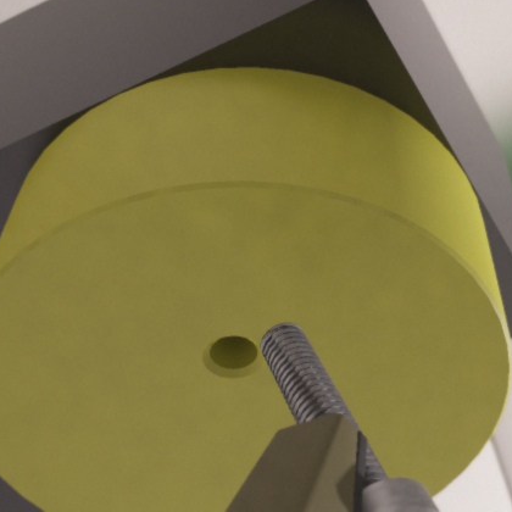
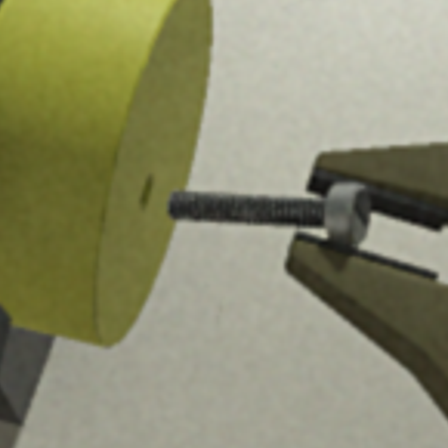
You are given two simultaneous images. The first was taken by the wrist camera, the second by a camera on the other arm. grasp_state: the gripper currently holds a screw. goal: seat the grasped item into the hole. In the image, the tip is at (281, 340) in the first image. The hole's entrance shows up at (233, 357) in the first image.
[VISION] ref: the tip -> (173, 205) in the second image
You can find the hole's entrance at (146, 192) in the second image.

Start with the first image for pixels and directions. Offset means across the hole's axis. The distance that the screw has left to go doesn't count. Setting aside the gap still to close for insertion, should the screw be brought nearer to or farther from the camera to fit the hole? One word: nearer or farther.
farther
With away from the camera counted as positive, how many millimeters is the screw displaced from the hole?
-10.0 mm
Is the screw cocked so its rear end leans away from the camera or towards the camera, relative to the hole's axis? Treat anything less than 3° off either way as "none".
towards
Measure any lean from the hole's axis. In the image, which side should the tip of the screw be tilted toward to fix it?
Right
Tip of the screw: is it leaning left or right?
Left.
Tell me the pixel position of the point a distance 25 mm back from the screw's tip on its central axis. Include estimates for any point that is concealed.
(366, 498)
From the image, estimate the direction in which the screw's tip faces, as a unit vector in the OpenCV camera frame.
[-0.47, -0.39, 0.79]
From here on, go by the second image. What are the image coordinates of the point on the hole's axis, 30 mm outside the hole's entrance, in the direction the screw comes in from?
(318, 234)
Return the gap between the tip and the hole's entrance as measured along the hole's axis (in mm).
7.1 mm
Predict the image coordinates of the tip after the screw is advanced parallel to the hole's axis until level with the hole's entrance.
(131, 195)
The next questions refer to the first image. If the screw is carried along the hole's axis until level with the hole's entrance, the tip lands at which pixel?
(283, 295)
